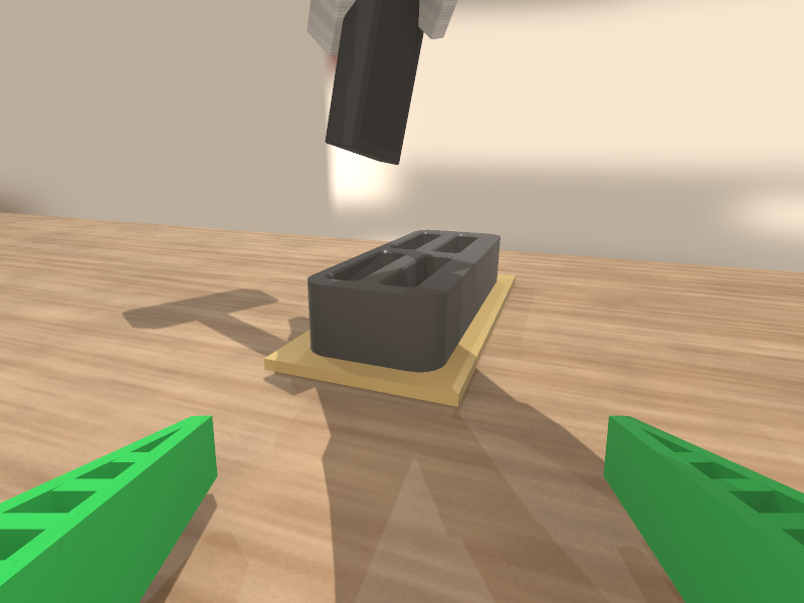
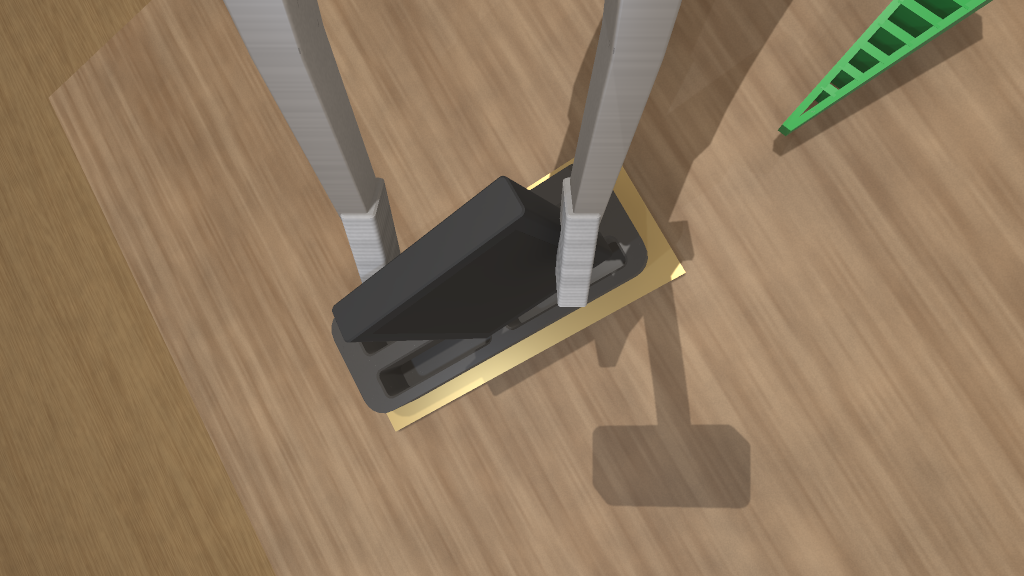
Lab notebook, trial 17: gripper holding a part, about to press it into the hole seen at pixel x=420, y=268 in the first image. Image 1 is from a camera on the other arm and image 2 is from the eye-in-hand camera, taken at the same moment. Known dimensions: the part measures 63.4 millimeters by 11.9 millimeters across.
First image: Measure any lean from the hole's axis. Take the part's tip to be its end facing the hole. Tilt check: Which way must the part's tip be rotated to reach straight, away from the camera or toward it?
The tip must be rotated 3° away from the camera.
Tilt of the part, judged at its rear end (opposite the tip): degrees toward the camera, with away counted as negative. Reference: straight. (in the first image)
-3°
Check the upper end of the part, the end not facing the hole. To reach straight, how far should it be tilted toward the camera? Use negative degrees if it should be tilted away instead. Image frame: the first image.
3°
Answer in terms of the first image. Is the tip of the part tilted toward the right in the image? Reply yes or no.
no
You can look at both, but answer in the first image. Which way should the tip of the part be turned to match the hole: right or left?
Right
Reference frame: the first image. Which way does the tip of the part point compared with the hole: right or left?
Left
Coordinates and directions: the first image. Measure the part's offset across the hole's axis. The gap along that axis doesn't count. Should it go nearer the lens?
Yes
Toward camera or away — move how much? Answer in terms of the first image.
9.1 mm toward the camera.
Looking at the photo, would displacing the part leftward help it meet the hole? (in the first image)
No
